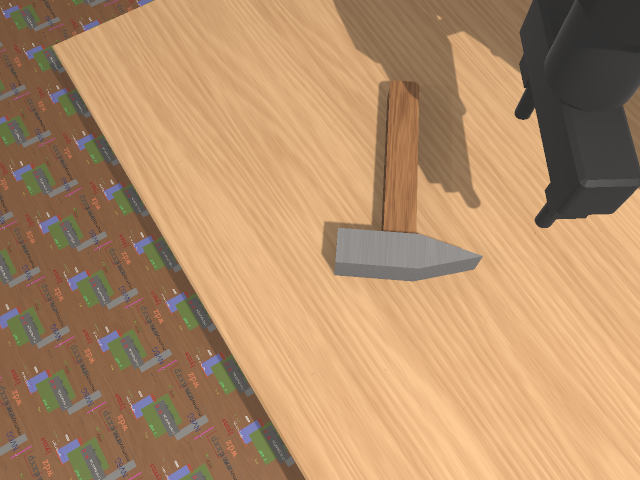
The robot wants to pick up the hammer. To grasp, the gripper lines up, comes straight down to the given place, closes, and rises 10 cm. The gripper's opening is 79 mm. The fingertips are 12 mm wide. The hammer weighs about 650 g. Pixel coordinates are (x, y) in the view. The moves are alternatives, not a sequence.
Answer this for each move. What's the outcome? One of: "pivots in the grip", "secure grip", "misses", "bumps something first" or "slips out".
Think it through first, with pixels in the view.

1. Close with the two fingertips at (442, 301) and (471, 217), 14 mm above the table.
Way in: clear.
The fingers overlap it by 15 mm from their tips.
Width at the pads: 11 mm
Once gripped, the pads press on it about 20° from head-on.
Weight: about 650 g
Center of mass: (393, 248), 51 mm horizontally from the middle of where it's gripped
That's more twist than the pads can resist.
Answer: pivots in the grip

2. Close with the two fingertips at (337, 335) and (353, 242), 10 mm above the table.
Way in: a finger hits the hammer at (350, 230).
Answer: bumps something first
